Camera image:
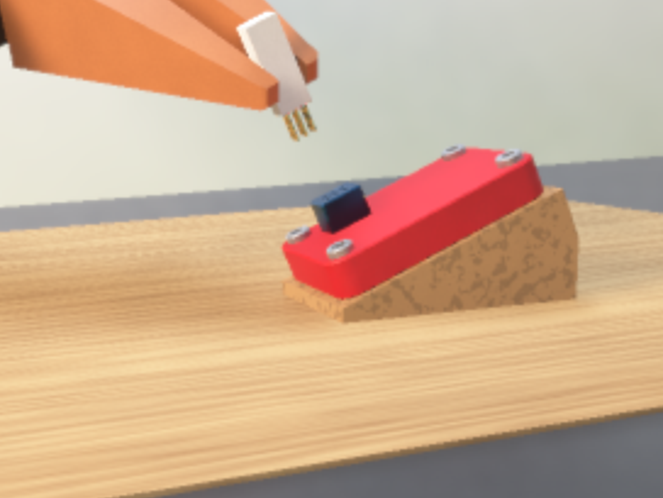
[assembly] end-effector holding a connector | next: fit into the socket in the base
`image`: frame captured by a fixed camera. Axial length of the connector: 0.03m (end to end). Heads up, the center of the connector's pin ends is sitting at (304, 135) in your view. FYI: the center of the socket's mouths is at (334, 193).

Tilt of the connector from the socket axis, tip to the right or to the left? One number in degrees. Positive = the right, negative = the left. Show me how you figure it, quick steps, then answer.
Tip at (304, 135)
30 mm back along its center line: (256, 20)
If it were straight, that would be at (256, 19)
The difference has a component of 0.8 px to the left
At about 4.2 px/mm, that's 0.8 / 4.2 = 0.2 mm
Its rear end leans asin(0.2 / 30) = 0° that way
Final answer: 0
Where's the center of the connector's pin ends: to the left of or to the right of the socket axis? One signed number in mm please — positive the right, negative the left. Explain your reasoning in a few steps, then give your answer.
Tip at (304, 135), socket at (334, 193)
Gap along the axis ≈ 15.7 mm
Pushed straight in, it lands at (328, 192)
Its miss has a component of 5.6 px to the left
Scale that way ≈ 3.95 px/mm
Offset = 5.6 / 3.95 = 1.4 mm
Final answer: -1.4
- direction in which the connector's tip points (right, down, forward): [0.40, 0.81, 0.42]
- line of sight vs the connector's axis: 77°
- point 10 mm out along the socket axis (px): (319, 156)
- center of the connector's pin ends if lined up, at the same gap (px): (310, 135)
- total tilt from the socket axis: 2°
